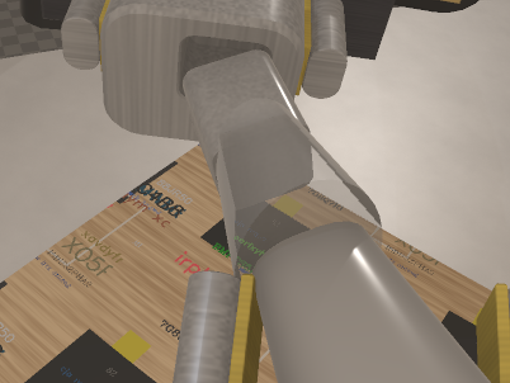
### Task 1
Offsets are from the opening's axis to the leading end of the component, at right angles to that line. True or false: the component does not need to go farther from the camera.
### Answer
False
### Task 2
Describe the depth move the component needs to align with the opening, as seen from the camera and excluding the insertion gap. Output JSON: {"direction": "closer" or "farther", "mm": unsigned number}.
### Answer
{"direction": "farther", "mm": 1.2}
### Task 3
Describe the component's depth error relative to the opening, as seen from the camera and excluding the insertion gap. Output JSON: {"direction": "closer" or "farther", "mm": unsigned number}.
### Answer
{"direction": "closer", "mm": 1.2}
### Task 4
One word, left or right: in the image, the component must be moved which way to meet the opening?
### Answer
left
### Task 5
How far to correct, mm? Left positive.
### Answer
1.6 mm
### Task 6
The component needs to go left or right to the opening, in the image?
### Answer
Left
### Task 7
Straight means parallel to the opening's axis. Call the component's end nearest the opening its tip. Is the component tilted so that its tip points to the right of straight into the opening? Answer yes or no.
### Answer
no
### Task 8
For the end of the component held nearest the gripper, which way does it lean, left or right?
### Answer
right
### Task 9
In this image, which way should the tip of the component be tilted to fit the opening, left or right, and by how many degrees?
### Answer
Right, 21 degrees
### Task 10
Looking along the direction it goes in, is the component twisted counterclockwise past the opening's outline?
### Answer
Yes.
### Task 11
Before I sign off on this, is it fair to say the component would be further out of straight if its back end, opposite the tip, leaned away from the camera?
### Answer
No
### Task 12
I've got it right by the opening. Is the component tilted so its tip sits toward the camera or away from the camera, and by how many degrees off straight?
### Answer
Tip away from the camera, 5°
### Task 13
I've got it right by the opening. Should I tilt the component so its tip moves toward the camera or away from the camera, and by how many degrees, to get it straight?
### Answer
Tip toward the camera, 5°
